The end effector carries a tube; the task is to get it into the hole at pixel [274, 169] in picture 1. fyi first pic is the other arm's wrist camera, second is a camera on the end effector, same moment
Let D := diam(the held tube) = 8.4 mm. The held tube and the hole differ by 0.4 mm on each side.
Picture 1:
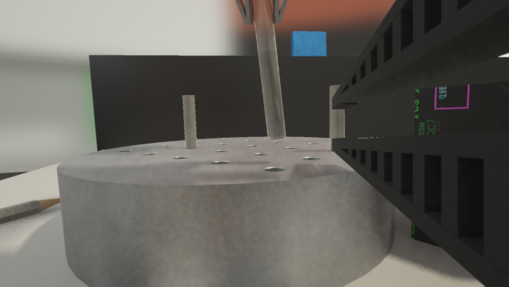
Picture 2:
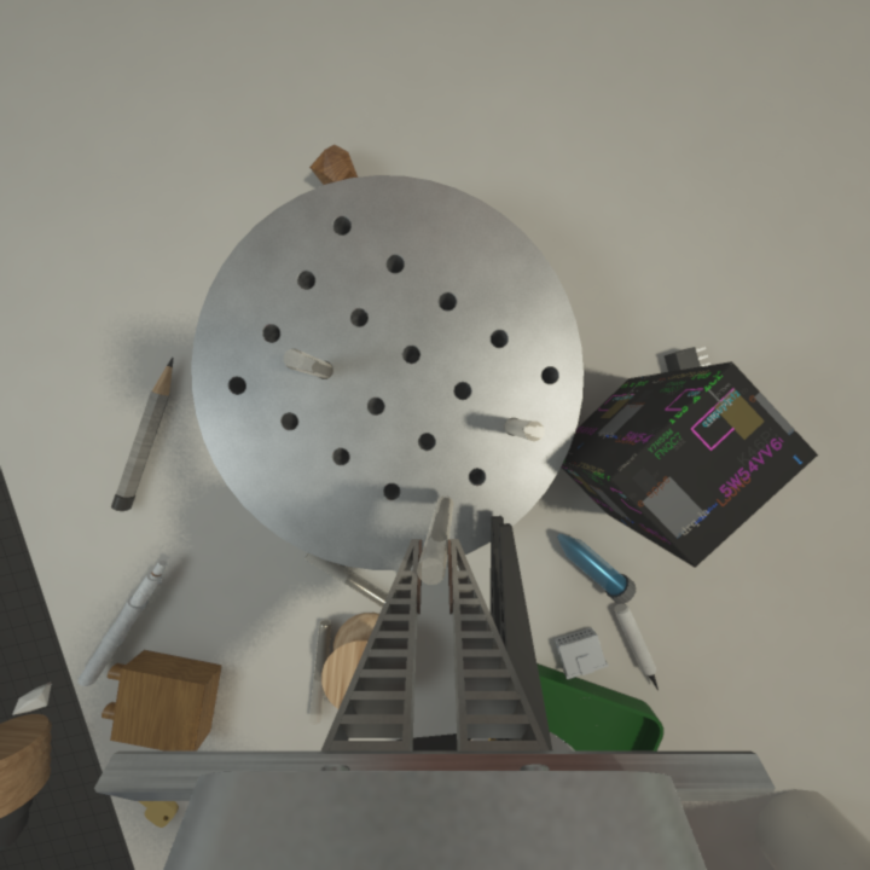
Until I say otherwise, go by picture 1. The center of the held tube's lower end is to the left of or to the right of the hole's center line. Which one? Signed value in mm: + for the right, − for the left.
1
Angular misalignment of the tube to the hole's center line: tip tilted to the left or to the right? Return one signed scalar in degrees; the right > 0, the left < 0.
5
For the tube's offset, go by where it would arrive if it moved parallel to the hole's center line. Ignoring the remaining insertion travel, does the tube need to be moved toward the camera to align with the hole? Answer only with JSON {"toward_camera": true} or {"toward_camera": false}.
{"toward_camera": true}
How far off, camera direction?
15 mm too far from the camera.
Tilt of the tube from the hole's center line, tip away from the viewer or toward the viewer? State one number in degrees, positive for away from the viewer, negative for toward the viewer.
1
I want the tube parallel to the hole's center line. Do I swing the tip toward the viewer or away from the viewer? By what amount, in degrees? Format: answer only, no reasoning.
toward, 1°
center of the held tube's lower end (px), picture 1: [277, 138]
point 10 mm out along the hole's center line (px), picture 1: [274, 145]
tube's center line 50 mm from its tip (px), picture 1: [264, 27]
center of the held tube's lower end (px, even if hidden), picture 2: [445, 503]
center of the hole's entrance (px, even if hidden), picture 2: [441, 526]
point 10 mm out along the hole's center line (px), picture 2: [442, 532]
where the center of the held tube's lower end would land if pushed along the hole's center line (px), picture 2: [444, 497]
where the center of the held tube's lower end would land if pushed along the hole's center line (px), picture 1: [277, 162]
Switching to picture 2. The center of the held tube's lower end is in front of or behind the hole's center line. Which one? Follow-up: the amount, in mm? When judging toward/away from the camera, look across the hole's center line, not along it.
in front, 15 mm
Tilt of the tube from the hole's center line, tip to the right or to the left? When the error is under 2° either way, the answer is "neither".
right
